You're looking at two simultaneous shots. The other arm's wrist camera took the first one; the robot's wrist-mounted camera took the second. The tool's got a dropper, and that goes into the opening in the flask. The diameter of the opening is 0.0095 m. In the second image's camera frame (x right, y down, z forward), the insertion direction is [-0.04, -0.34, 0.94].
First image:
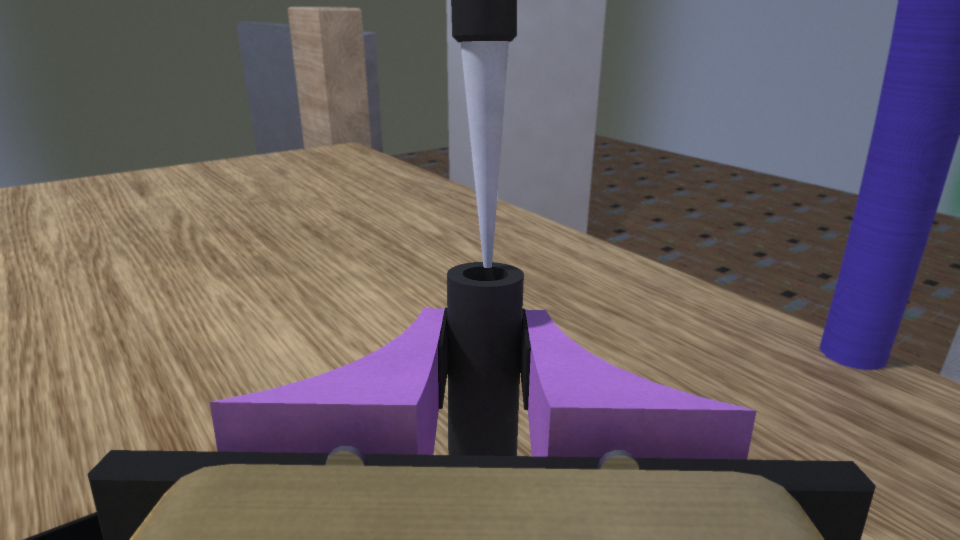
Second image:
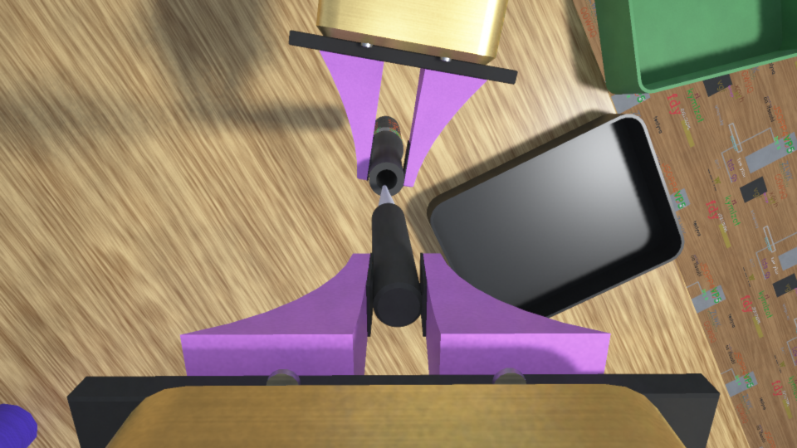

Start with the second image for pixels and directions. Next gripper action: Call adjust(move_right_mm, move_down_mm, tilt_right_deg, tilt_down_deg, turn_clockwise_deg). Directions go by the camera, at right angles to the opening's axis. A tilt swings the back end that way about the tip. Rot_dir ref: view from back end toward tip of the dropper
adjust(1.0, -3.3, -2, 0, 0)
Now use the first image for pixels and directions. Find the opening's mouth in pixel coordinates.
(485, 273)
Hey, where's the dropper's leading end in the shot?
(487, 266)
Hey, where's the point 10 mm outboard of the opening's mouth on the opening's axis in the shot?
(486, 226)
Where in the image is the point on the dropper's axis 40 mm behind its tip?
(485, 66)
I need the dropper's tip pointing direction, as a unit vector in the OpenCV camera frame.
[0.01, 0.94, 0.34]
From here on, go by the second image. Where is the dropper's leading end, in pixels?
(384, 187)
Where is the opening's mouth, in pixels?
(386, 179)
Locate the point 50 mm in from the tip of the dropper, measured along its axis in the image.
(388, 222)
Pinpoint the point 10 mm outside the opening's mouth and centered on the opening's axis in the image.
(386, 185)
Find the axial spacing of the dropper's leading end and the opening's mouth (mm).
0 mm
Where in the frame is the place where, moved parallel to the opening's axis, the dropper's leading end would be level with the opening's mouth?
(384, 187)
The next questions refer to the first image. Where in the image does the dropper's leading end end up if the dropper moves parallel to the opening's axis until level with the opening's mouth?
(487, 268)
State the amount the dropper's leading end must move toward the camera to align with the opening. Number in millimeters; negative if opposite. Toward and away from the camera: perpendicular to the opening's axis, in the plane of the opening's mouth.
3
